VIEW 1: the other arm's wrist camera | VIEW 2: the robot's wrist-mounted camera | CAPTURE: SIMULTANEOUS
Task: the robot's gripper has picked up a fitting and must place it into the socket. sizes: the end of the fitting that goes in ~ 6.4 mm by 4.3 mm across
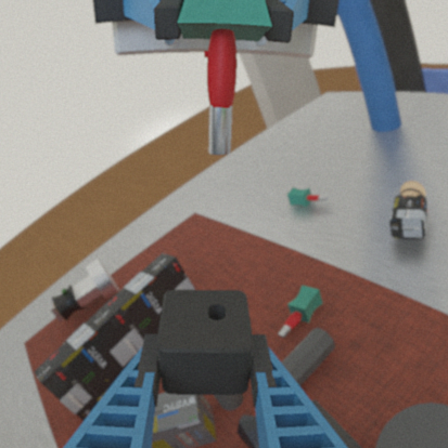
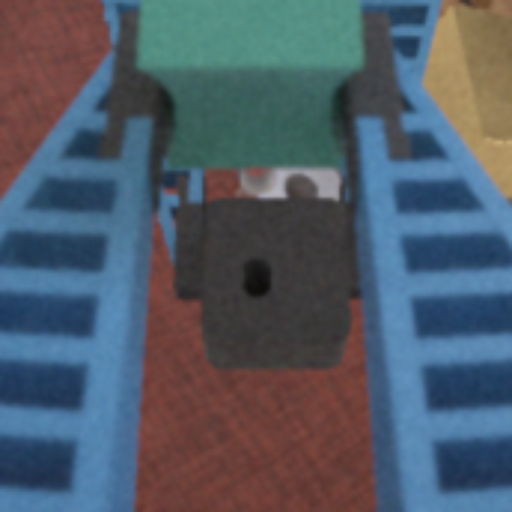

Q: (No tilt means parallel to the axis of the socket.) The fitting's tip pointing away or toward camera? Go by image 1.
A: toward
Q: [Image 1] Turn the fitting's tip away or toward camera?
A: away
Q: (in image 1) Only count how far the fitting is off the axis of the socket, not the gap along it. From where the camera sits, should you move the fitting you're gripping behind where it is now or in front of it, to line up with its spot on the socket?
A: In front
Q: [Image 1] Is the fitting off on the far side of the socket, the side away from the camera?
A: Yes
